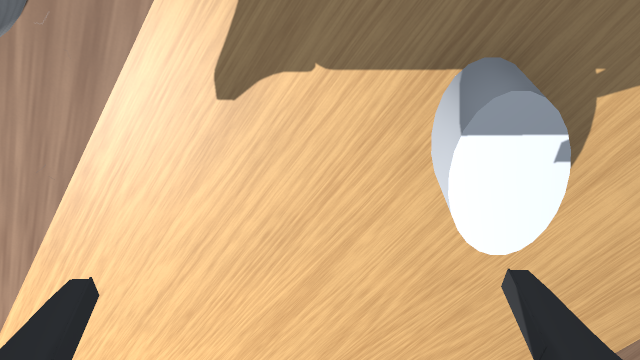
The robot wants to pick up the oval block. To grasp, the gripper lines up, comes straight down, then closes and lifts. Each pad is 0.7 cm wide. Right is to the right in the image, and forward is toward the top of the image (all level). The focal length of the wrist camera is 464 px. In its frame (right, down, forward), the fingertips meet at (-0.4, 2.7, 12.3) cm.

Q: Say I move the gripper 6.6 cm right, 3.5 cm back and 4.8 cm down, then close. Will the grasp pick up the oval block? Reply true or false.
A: false

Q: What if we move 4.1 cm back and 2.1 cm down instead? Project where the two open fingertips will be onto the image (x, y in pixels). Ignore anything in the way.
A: (150, 318) and (456, 310)

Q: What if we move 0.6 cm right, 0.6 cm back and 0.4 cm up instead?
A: (119, 310) and (524, 301)

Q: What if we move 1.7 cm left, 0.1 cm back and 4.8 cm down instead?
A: (94, 181) and (406, 177)
